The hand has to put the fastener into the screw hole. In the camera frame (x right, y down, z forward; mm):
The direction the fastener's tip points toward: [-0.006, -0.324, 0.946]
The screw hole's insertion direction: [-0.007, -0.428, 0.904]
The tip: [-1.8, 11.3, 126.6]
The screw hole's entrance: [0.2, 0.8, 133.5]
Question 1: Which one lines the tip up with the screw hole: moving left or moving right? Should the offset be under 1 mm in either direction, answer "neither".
right
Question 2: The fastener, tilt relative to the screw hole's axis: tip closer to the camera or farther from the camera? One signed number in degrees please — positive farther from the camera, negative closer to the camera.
6
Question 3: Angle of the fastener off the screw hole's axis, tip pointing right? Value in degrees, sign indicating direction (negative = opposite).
0
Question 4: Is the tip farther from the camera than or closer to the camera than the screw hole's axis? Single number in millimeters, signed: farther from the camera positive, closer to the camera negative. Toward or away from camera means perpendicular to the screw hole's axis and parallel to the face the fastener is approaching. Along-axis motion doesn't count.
6.6
